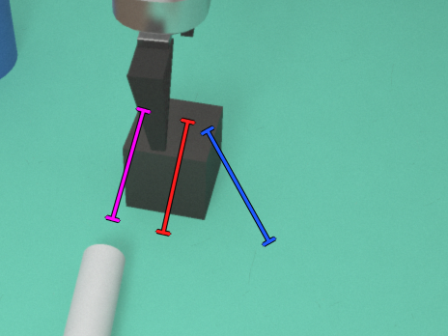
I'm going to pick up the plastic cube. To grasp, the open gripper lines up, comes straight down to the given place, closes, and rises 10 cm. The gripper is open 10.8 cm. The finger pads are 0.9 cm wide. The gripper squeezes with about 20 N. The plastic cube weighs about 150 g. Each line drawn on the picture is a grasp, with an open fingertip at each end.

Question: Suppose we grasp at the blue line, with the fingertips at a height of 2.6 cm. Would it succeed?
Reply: No
